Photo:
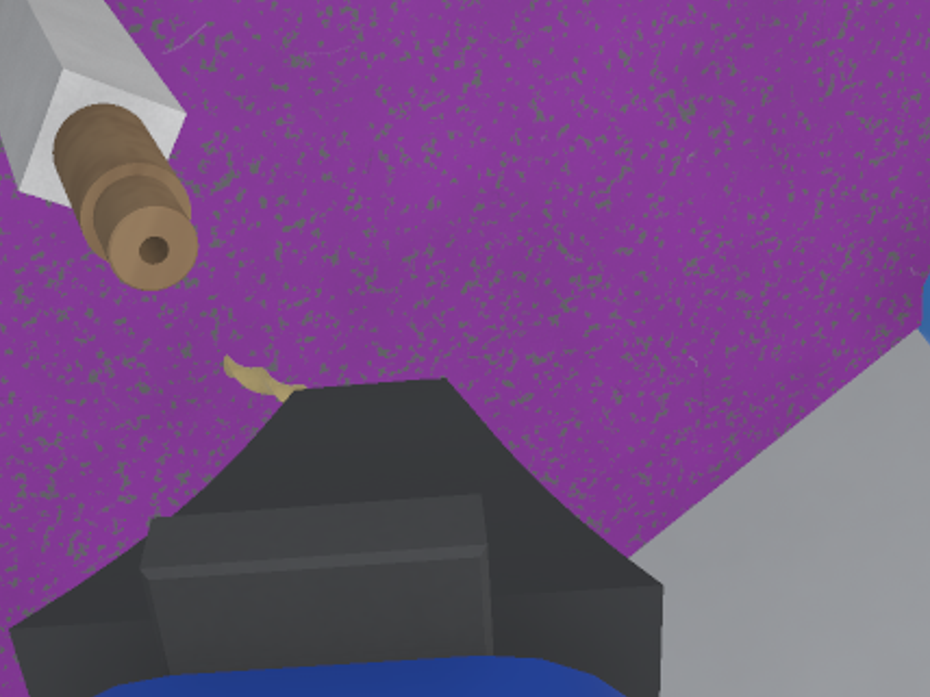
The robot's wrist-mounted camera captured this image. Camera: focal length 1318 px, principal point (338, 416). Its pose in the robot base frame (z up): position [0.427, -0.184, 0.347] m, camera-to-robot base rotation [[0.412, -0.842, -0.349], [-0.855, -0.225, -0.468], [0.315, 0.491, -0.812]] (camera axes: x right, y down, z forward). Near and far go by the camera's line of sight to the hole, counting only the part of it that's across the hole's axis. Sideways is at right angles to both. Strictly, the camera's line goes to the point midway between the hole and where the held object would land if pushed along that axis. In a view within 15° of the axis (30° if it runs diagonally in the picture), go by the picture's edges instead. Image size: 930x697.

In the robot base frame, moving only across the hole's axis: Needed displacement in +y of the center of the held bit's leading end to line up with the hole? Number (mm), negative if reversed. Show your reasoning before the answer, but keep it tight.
Move right ≈ -1.7 mm, along [0.74, -0.68, 0.00]
Move away from the camera ≈ -9.9 mm, along [-0.68, -0.74, 0.00]
y: -1.7 × -0.68 + -9.9 × -0.74 = 8.5 mm
So: 8.5

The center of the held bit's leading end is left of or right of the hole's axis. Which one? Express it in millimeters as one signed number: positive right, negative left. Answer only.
1.7

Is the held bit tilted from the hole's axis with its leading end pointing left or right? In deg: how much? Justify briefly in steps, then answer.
Leading end at (228, 366)
10 mm back along its center line: (271, 385)
If it were straight, that would be at (246, 399)
The difference has a component of 29.3 px right
At about 7.29 px/mm, that's 29.3 / 7.29 = 4.0 mm
Its rear end leans asin(4.0 / 10) = 24° that way, so its leading end points left
So: 24° left

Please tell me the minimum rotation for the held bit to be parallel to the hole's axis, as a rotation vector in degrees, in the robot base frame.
[-18, -16, 0]

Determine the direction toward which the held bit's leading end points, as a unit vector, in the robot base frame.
[-0.27, 0.30, -0.91]

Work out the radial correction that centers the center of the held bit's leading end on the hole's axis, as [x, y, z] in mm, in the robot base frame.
[5.4, 8.4, 0.0]

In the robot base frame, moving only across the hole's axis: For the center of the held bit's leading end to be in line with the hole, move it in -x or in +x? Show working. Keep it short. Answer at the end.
Move right ≈ -1.7 mm, along [0.74, -0.68, 0.00]
Move away from the camera ≈ -9.9 mm, along [-0.68, -0.74, 0.00]
x: -1.7 × 0.74 + -9.9 × -0.68 = 5.5 mm
So: +x

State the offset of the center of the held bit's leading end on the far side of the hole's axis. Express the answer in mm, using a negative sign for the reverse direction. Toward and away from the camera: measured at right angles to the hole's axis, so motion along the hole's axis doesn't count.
9.9

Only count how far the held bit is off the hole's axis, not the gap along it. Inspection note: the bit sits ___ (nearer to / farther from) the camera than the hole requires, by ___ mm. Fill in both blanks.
Farther from, 9.9 mm
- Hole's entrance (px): (154, 250)
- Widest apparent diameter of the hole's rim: 30 px
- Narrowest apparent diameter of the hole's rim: 27 px
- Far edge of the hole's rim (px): (160, 262)
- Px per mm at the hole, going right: 6.5
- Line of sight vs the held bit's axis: 41°
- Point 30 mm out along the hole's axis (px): (198, 336)
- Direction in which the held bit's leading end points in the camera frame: [-0.66, -0.29, 0.70]
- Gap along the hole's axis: 24.1 mm
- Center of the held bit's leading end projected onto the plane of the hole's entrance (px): (190, 296)
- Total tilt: 24°
